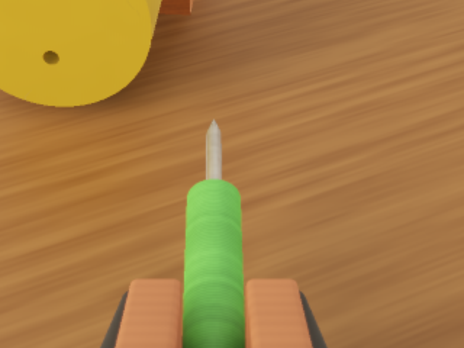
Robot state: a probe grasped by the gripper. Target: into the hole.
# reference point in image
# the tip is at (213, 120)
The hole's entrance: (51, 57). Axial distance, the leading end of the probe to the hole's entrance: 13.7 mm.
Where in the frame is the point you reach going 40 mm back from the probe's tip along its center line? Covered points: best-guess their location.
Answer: (213, 320)
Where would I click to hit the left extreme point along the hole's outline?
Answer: (42, 55)
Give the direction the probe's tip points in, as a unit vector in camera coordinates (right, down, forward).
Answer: [0.00, -0.63, 0.78]
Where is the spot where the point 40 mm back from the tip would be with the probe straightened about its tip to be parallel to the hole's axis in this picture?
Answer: (186, 319)
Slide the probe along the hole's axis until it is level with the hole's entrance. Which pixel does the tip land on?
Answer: (220, 70)
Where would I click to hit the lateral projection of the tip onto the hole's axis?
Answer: (31, 106)
